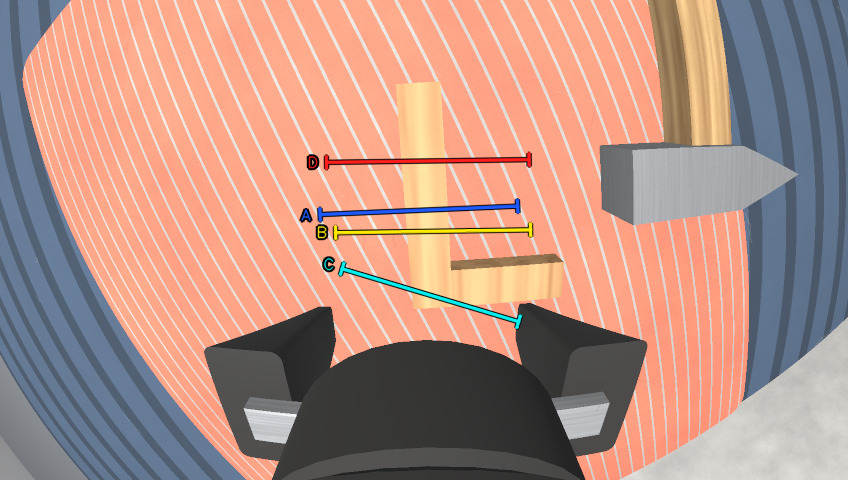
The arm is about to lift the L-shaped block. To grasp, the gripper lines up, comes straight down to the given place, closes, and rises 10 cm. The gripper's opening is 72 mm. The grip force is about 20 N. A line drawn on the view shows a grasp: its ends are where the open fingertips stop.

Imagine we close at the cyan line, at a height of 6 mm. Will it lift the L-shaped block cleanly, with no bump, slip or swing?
No
